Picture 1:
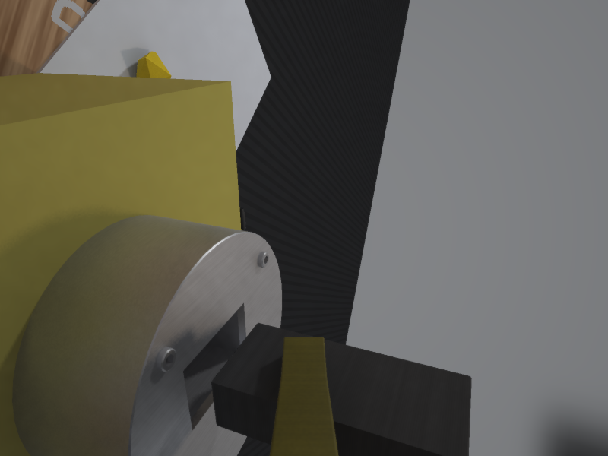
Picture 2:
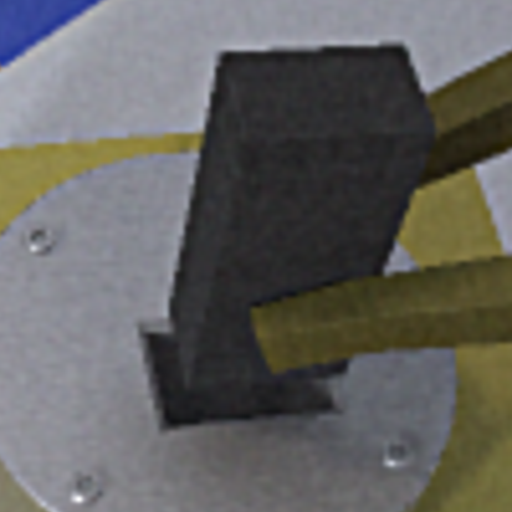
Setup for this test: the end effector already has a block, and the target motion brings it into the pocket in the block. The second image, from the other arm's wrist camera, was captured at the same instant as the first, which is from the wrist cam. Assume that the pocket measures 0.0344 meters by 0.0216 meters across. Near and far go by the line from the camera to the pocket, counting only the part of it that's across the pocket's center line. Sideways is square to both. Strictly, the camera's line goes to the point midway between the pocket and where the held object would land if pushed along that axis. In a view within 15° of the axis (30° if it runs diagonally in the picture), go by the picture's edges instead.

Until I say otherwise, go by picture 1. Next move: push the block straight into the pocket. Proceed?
Yes. It's lined up and straight, so guide it straight in.

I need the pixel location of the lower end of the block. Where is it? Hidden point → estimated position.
(237, 370)

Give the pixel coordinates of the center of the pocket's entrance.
(220, 362)

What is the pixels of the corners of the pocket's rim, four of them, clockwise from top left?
(241, 309), (245, 354), (195, 421), (187, 371)

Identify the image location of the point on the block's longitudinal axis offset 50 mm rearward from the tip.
(380, 413)

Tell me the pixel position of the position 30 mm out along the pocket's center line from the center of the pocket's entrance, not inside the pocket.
(298, 385)

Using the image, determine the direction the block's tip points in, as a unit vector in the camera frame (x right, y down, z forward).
[-0.93, -0.15, 0.33]

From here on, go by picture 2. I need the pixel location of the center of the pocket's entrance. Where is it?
(242, 366)

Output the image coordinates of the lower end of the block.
(255, 344)

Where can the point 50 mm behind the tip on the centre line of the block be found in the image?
(301, 184)

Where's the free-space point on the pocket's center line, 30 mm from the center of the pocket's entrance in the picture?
(267, 278)

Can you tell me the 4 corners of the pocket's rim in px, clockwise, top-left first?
(147, 328), (313, 313), (338, 404), (167, 422)

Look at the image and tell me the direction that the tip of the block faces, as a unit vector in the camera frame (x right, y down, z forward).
[-0.03, 0.43, 0.90]

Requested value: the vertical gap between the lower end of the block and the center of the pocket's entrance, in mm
7.8 mm

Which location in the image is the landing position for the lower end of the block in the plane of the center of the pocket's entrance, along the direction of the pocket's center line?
(249, 365)

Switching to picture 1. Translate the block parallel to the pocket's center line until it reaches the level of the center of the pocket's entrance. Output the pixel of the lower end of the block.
(217, 364)

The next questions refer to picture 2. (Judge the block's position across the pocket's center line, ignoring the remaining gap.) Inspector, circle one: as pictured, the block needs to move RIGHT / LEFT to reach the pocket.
Left

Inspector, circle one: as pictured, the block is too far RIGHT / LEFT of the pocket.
Right
